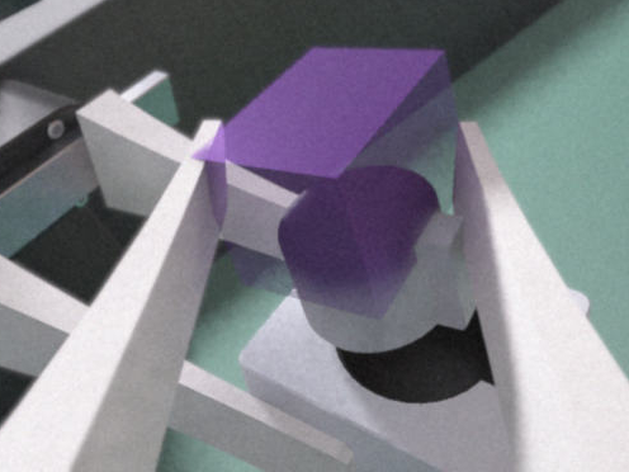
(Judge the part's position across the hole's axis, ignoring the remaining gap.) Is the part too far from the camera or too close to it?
Too far from the camera, by 4.3 mm.

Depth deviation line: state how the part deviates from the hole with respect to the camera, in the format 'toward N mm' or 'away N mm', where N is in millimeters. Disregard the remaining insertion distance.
away 4.3 mm

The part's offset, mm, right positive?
-5.8 mm

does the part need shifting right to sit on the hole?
yes

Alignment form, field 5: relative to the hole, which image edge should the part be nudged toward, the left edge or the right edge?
Right edge

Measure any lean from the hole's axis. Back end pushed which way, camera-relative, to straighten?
Toward the camera.

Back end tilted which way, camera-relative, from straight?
Away from the camera.

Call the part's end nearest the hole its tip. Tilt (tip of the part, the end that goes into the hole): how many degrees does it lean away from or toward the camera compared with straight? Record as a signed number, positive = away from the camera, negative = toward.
-4°

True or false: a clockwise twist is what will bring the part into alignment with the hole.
True

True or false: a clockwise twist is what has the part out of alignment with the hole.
False

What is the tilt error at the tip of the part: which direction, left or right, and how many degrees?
Right, 8°

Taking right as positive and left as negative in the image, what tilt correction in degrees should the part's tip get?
-8°

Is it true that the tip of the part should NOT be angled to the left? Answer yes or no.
no
